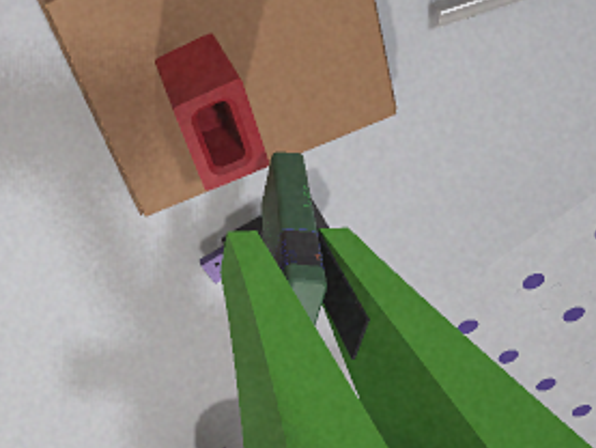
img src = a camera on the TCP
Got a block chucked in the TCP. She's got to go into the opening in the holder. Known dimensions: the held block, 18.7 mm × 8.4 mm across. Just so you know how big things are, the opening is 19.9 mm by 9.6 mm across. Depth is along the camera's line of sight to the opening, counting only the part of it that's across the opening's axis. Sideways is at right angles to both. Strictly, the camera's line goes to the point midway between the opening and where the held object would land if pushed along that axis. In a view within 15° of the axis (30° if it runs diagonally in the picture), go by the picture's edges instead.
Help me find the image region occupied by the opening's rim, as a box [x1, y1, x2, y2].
[195, 100, 248, 172]
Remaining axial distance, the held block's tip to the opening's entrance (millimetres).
12.7 mm
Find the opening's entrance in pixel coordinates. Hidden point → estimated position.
(222, 137)
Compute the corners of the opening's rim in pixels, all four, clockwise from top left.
(195, 115), (228, 100), (248, 159), (216, 172)
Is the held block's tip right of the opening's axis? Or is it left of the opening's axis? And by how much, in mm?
right, 8.5 mm
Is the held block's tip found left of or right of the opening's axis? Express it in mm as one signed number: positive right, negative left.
+8.5
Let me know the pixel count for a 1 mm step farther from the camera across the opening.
3.1
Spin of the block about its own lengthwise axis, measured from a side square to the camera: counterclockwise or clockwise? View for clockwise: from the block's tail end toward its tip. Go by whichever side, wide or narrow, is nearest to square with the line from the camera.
clockwise
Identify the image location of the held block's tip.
(281, 181)
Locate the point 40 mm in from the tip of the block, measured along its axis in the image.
(292, 269)
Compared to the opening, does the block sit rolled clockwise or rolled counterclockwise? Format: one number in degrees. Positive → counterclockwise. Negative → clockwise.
-25
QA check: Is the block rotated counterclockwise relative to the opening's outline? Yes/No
No
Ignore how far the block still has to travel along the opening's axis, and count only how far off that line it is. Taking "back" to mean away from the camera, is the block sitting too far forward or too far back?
too far back
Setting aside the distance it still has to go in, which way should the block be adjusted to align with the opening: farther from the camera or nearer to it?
Nearer
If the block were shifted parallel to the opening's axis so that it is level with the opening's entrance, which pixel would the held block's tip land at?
(269, 160)
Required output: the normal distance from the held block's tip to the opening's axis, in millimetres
16.5 mm
